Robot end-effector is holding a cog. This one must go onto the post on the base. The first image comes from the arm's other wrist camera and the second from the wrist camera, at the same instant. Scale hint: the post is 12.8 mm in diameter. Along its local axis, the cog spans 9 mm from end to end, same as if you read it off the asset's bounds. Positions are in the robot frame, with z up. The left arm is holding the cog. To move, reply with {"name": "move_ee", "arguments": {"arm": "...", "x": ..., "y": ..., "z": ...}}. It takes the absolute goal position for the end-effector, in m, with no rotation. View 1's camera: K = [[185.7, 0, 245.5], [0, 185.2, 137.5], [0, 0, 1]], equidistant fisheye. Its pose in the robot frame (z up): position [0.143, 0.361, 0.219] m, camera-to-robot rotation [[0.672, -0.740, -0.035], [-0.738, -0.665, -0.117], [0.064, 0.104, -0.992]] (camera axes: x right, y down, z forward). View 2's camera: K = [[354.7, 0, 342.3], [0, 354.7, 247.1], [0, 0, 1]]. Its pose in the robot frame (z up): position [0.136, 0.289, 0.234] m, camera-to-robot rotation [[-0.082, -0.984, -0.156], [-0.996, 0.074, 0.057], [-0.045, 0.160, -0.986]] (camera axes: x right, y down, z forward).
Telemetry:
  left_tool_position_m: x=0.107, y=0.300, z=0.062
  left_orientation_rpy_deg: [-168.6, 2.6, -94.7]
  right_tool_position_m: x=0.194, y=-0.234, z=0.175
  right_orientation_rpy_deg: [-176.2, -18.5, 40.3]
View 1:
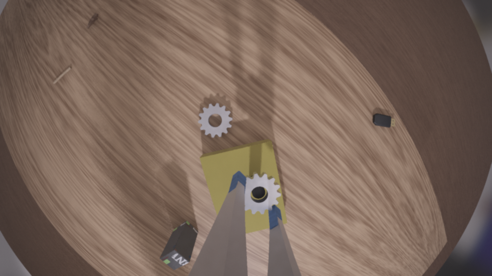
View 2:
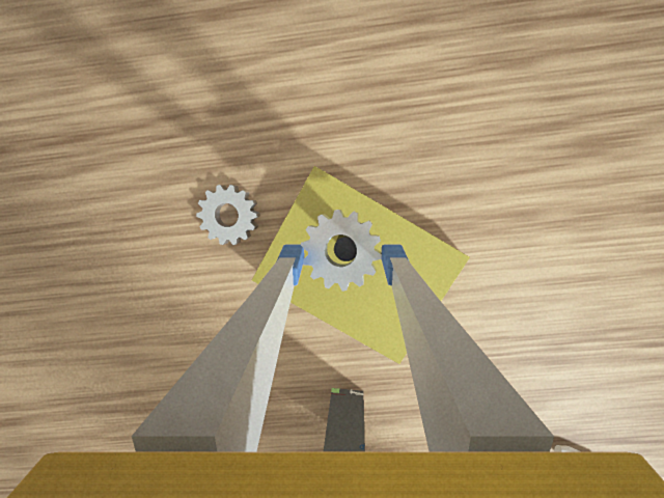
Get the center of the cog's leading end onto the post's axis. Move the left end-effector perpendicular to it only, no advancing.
{"name": "move_ee", "arguments": {"arm": "left", "x": 0.106, "y": 0.298, "z": 0.062}}
